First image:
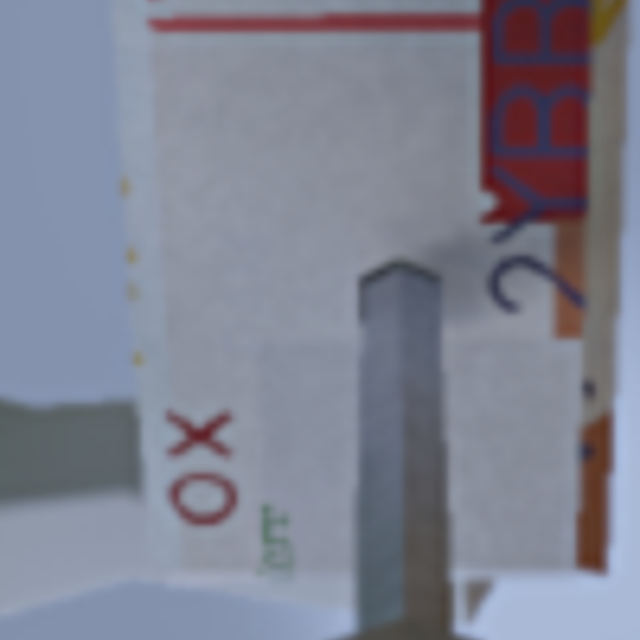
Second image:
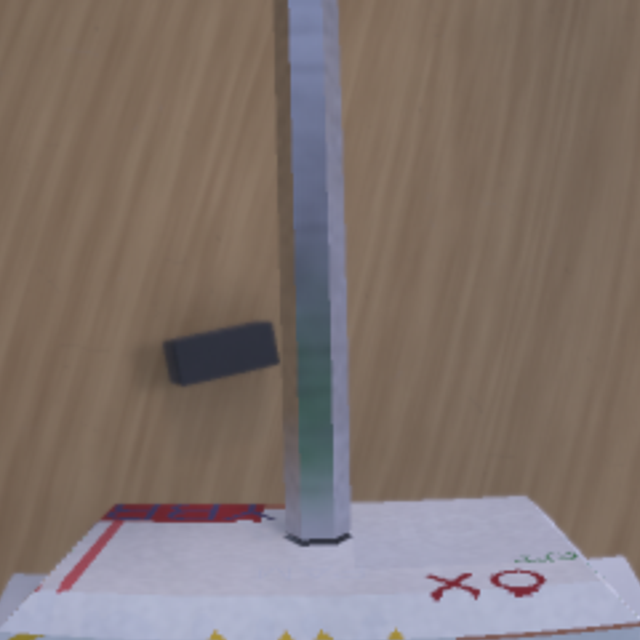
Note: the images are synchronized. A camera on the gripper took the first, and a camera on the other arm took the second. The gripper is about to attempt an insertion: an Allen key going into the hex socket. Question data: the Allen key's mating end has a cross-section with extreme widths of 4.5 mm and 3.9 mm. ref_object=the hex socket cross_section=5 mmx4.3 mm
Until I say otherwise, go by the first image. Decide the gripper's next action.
It's lined up and straight, so push it straight in.
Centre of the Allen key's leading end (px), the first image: (400, 302)
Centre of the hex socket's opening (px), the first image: (400, 300)
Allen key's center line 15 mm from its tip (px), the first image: (402, 456)
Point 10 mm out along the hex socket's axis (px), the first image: (401, 399)
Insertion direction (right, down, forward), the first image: [-0.02, -0.37, 0.93]
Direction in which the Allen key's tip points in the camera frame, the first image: [-0.02, -0.37, 0.93]
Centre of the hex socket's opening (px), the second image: (318, 536)
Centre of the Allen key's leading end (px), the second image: (318, 534)
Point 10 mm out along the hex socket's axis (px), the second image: (315, 397)
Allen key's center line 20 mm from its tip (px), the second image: (312, 249)
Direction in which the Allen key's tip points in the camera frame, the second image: [0.02, 1.00, -0.01]
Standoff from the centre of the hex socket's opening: 0.2 mm
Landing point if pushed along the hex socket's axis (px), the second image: (318, 536)
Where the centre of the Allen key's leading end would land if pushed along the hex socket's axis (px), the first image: (400, 300)
